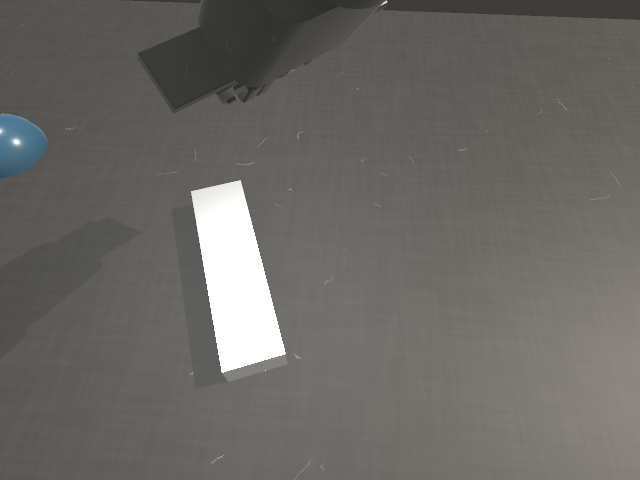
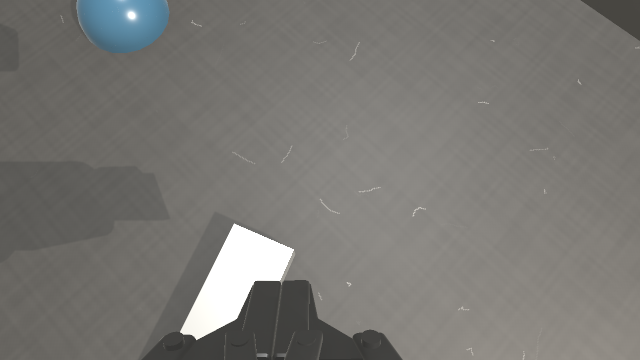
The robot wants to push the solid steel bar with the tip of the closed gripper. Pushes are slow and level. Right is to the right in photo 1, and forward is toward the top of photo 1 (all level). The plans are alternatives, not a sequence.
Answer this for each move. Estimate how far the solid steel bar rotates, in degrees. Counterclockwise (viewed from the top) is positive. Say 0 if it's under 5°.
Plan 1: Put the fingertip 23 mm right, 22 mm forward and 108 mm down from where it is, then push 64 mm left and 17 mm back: 23
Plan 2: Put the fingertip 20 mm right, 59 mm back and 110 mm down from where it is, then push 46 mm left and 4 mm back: -27
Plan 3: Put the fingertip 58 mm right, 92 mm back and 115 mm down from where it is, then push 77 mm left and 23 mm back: -28
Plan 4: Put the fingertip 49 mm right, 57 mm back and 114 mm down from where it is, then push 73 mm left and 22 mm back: -32
